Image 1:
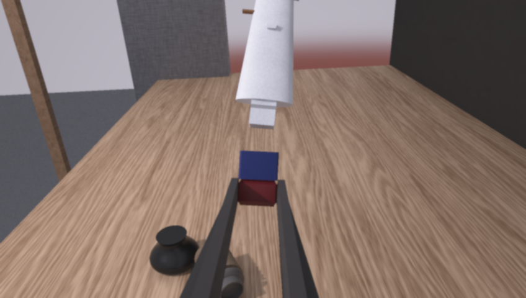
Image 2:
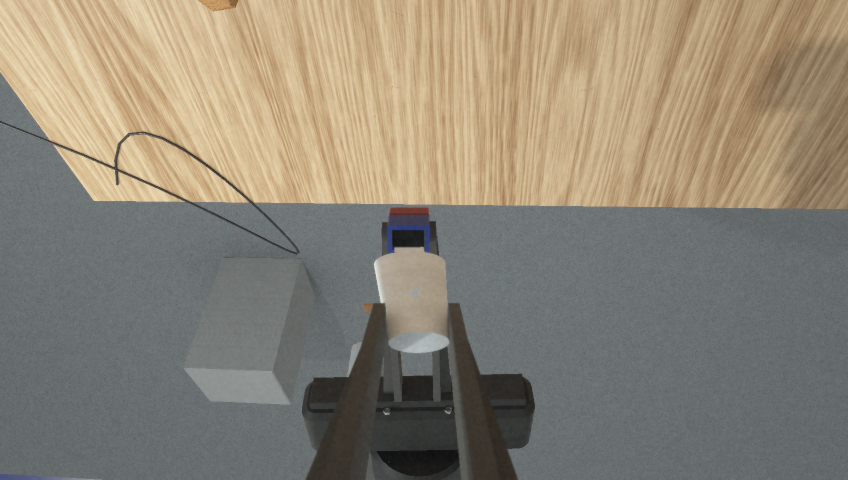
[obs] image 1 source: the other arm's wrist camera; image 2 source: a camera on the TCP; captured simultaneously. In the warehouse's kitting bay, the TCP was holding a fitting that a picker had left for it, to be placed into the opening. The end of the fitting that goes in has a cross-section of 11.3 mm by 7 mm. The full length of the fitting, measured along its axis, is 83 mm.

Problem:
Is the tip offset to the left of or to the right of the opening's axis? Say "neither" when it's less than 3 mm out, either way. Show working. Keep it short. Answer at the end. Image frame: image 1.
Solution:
Tip at [261, 126], opening at [259, 152]
Gap along the axis ≈ 11.5 mm
Pushed straight in, it lands at [260, 151]
Its miss has a component of 0.5 px right
Scale that way ≈ 2.2 px/mm
Offset = 0.5 / 2.2 = 0.2 mm
=> neither
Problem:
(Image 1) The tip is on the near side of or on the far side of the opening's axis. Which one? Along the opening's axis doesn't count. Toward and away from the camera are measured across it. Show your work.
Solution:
Image 1: tip at [261, 126], opening at [259, 152]
Image 2: tip at [408, 255], opening at [408, 240]
Let g be the gap along the axis, d the offset away from image 1's camera, and s the offset to the right in image 1
s ≈ 0.2 mm
In image 1 it looks 11.6 mm out along the axis: 1.0 g - 0.06 d = 11.6
In image 2 it looks 6.1 mm out along the axis: 0.37 g - 0.92 d - 0.08 s = 6.1
Solving: g = 11.5 mm, d = -2.0 mm
=> Near side
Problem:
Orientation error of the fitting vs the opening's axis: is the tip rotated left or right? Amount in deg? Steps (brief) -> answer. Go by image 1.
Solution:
Tip at [261, 126]
50 mm back along its center line: [272, 27]
If it were straight, that would be at [266, 19]
The difference has a component of 5.7 px right
At about 2.11 px/mm, that's 5.7 / 2.11 = 2.7 mm
Its tail end leans asin(2.7 / 50) = 3° that way, so its tip points left
=> 3° left
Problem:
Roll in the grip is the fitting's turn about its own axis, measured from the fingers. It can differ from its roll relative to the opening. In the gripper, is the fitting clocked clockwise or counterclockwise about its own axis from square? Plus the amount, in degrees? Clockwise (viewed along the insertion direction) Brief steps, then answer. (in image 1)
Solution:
Across its tip, its midline runs from [249, 125] to [273, 127]
Square in the fingers, that would run from [249, 125] to [273, 127]
So it's rolled about 0°
=> 0°
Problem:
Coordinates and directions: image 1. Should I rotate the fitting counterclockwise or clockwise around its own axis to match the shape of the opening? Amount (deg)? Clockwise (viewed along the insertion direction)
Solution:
0°
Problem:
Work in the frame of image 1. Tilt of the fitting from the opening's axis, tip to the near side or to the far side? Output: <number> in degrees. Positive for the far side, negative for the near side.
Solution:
-8
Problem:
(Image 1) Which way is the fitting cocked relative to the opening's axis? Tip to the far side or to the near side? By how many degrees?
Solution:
8° to the near side
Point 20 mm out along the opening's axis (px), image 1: [261, 108]
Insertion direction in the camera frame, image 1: [-0.05, 1.00, -0.07]
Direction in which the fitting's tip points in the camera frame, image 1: [-0.10, 0.97, -0.21]
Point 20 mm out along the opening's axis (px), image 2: [407, 259]
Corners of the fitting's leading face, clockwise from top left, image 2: [395, 247], [422, 247], [422, 263], [395, 263]
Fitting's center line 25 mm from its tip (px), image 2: [411, 274]
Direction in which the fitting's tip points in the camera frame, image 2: [-0.06, -0.24, 0.97]
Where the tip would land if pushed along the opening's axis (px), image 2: [409, 244]
